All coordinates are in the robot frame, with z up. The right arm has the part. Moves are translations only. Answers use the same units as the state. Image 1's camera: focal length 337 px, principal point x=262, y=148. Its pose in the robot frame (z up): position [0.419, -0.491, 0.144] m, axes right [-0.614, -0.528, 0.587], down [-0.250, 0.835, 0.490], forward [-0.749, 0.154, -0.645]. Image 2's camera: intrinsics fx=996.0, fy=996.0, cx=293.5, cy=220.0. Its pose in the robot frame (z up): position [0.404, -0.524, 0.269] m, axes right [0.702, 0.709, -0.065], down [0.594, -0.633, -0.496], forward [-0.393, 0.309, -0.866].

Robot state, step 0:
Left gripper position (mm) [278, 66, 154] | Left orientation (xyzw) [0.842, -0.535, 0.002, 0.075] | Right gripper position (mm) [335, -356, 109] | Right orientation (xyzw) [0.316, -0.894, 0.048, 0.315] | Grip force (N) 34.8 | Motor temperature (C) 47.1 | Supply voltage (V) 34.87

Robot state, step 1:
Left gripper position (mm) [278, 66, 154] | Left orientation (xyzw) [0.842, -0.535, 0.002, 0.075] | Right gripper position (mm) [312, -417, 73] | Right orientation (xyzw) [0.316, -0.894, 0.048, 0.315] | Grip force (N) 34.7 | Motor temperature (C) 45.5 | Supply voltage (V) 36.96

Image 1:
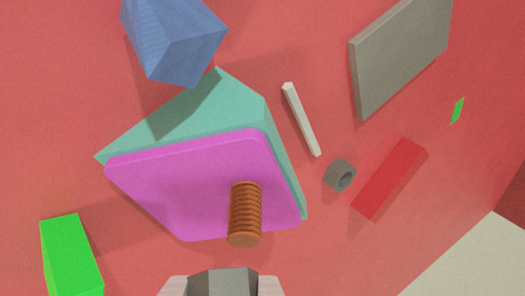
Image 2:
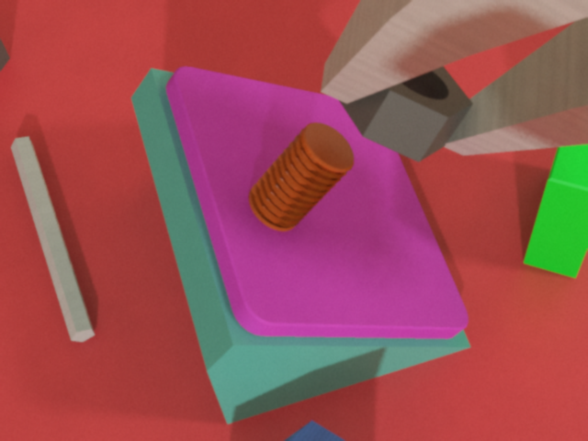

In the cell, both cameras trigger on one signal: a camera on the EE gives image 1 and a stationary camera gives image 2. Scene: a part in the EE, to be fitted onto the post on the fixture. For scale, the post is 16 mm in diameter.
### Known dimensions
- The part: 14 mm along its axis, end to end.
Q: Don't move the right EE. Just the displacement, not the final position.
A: [0, 0, 0]
